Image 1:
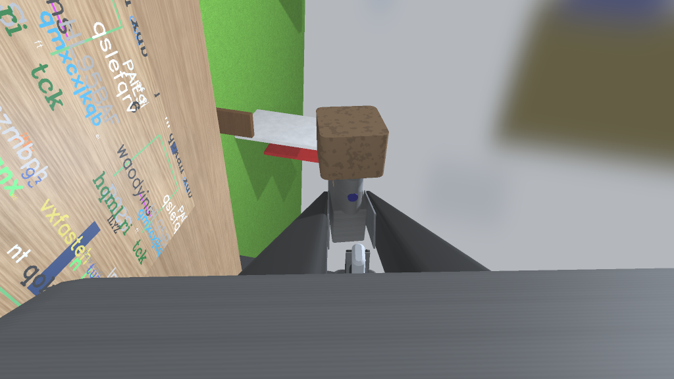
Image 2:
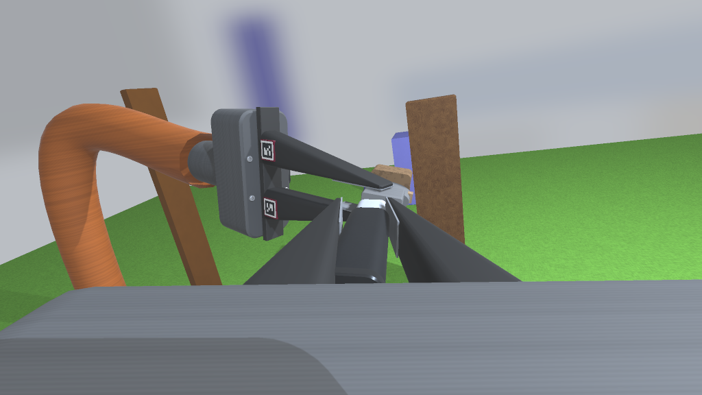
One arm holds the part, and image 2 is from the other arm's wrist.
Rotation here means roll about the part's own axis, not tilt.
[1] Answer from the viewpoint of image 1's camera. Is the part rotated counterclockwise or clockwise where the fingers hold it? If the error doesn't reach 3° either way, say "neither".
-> counterclockwise
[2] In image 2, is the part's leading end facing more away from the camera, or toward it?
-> toward
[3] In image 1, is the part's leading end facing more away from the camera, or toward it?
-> away
